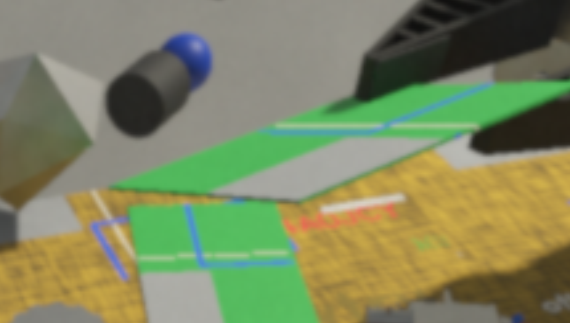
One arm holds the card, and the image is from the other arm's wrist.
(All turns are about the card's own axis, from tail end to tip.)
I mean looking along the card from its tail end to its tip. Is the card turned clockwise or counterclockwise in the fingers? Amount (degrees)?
clockwise, 20°

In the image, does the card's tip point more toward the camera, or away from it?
toward
